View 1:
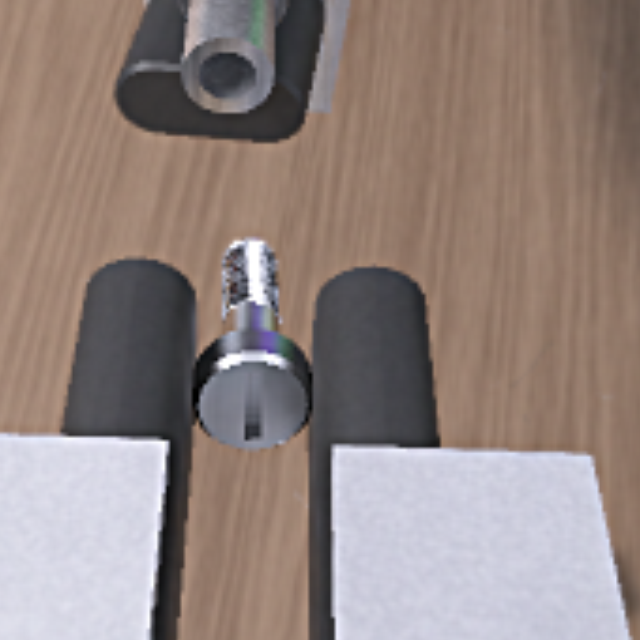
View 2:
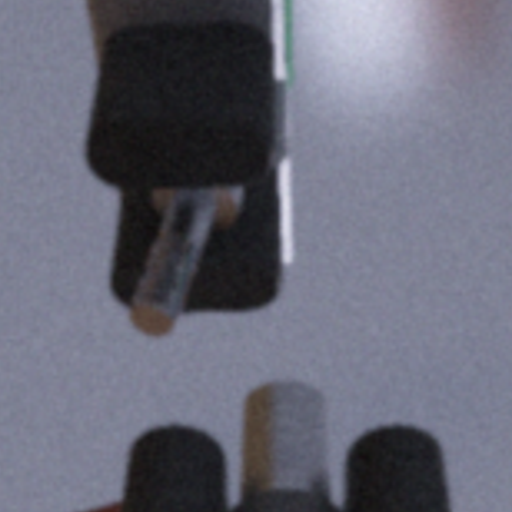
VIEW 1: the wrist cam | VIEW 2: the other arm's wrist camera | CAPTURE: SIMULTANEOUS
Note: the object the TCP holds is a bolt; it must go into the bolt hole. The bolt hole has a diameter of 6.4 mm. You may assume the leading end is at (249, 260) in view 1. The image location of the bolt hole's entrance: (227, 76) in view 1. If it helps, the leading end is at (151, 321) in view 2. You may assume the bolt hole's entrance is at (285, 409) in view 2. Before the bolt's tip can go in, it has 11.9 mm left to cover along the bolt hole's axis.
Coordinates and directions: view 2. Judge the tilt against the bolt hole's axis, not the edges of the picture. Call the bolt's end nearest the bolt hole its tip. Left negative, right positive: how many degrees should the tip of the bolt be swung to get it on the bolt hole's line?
11°
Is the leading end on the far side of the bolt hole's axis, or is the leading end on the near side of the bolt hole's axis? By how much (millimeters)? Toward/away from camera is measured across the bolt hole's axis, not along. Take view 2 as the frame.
near side, 1.3 mm
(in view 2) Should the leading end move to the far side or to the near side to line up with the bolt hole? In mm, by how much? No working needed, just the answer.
far side, 1.3 mm
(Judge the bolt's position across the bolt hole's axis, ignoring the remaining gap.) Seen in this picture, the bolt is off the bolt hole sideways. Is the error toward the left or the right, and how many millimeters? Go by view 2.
Toward the left, 16.5 mm
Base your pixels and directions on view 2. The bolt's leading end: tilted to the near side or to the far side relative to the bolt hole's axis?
far side
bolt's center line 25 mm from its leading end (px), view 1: (253, 398)
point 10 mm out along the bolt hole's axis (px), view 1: (223, 130)
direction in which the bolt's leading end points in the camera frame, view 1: [-0.03, -0.47, 0.88]
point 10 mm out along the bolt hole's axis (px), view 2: (285, 347)
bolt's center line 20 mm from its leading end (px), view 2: (191, 212)
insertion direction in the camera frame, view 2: [0.00, 0.74, -0.67]
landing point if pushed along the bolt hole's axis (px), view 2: (143, 394)
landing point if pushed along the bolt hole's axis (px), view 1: (252, 192)
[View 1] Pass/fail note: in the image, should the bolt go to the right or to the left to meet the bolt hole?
To the left
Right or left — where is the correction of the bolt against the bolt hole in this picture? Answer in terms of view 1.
Left
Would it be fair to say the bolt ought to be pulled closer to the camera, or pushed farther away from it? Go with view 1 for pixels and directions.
pulled
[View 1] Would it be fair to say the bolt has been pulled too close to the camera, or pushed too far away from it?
pushed
